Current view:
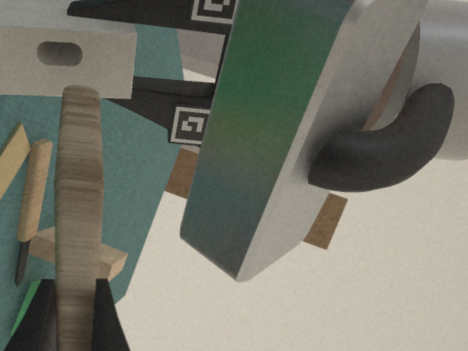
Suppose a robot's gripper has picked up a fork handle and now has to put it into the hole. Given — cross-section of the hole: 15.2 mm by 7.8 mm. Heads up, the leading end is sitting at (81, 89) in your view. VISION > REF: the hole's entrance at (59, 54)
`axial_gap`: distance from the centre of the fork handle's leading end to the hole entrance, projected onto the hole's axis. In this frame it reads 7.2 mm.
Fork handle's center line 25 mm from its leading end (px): (80, 125)
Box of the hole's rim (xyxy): [36, 41, 82, 66]
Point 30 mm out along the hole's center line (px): (59, 93)
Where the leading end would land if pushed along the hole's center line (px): (80, 80)
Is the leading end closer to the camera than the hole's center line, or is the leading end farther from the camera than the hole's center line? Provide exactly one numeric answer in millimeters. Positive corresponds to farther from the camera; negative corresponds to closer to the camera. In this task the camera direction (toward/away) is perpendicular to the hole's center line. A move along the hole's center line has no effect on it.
9.0
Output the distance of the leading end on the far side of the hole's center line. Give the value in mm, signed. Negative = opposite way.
9.0
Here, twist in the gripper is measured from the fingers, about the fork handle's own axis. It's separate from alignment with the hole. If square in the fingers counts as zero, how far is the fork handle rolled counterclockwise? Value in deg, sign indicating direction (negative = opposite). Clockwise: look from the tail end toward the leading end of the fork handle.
-11
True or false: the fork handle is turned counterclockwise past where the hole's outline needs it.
False
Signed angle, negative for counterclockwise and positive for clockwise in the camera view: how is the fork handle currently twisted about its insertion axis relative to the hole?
5°
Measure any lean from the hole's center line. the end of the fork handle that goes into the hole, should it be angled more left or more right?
left
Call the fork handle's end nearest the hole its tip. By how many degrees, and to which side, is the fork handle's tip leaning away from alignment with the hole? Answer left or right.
2 degrees, right
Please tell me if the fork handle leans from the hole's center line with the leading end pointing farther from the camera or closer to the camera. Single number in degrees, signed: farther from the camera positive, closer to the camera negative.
0
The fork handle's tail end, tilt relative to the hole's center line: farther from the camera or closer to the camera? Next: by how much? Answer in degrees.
0 degrees
